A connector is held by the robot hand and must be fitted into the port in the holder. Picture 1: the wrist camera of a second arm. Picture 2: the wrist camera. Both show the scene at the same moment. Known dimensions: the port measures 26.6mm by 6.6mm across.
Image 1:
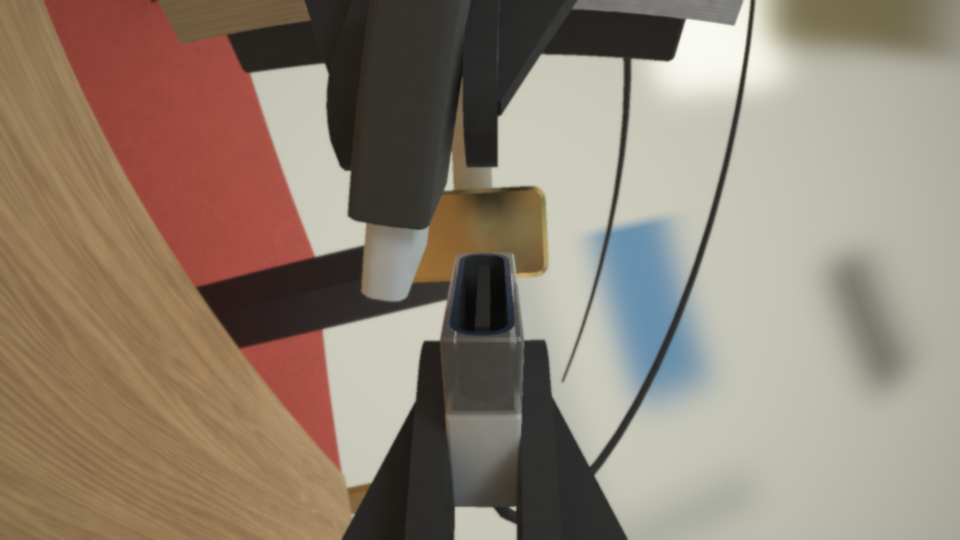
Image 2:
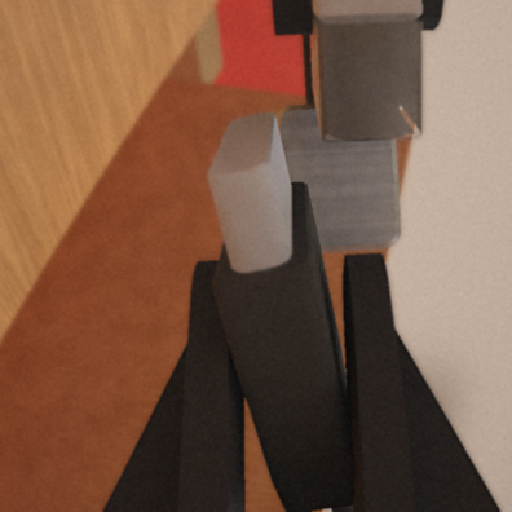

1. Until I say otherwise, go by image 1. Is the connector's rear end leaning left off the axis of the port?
No
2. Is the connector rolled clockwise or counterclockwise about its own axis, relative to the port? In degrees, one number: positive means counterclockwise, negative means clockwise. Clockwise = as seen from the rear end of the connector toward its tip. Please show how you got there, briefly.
Across its tip, its midline runs from [378, 262] to [418, 268]
Matched to the port, that would run from [378, 262] to [418, 268]
So it's rolled about 0°
So: 0
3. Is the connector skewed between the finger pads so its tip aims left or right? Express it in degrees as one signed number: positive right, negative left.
-9
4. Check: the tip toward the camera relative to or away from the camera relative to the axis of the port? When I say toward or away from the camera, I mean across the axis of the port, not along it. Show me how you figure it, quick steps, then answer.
Tip at [398, 265], port at [483, 287]
Gap along the axis ≈ 1.7 mm
Pushed straight in, it lands at [398, 275]
Its miss has a component of 16.6 px away from the camera
Scale that way ≈ 2.6 px/mm
Offset = 16.6 / 2.6 = 6.4 mm
So: Away
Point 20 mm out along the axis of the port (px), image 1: [481, 150]
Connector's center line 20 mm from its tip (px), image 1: [411, 137]
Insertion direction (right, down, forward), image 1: [0.02, 0.92, 0.39]
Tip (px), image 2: [245, 138]
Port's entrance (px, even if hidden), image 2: [358, 109]
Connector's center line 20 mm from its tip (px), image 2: [282, 291]
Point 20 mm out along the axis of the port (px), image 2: [359, 260]
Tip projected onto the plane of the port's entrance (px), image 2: [244, 123]
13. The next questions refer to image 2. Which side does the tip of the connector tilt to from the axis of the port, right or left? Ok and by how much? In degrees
Left, 10°
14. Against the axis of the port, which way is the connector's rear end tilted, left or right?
Right
